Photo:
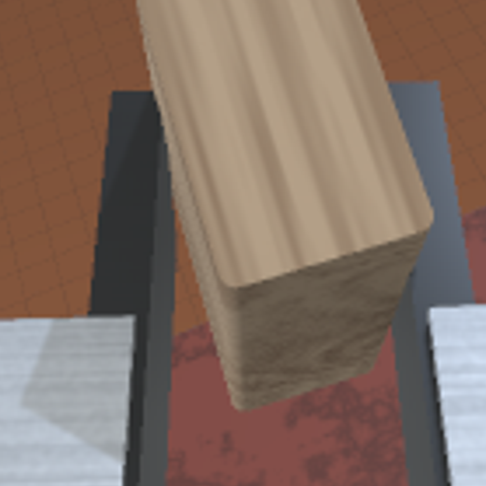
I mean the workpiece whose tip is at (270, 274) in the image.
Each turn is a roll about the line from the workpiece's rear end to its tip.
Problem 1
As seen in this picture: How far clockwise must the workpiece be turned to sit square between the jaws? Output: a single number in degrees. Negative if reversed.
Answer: 15
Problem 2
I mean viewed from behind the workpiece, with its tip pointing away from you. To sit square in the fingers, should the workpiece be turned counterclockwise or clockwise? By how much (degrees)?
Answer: Clockwise, 15°
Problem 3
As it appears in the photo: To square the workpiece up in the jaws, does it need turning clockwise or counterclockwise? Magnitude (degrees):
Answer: Clockwise, 15°
